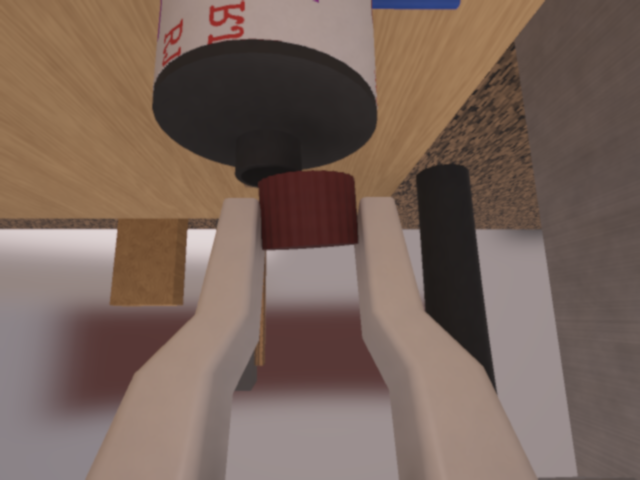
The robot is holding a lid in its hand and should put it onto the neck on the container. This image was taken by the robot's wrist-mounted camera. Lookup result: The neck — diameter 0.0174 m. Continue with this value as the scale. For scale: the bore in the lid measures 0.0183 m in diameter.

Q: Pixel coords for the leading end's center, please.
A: [306, 182]
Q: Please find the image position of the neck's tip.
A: [268, 178]
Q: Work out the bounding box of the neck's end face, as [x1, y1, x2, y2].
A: [234, 164, 301, 189]
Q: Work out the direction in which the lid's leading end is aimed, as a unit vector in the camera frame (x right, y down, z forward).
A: [-0.07, -1.00, 0.05]
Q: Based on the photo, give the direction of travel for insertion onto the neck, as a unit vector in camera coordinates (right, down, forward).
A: [-0.02, -0.98, 0.20]
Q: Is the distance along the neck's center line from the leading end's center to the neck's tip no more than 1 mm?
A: no
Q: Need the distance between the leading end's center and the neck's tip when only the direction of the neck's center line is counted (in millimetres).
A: 5.1 mm
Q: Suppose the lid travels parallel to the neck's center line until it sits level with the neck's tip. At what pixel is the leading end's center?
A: [306, 161]
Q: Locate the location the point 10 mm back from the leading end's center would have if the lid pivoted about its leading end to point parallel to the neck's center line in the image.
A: [306, 224]
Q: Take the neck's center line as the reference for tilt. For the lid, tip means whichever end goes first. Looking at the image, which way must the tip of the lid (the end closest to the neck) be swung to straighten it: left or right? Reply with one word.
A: right
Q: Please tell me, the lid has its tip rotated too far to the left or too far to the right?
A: Too far to the left.
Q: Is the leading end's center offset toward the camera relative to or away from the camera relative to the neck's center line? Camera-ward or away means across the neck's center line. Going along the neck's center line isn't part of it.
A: toward
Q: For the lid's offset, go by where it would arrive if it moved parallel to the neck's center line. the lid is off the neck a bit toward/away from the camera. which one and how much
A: toward, 10.9 mm
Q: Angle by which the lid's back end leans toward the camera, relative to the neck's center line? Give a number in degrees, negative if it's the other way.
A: -9
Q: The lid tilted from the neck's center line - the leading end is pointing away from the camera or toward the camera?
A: toward
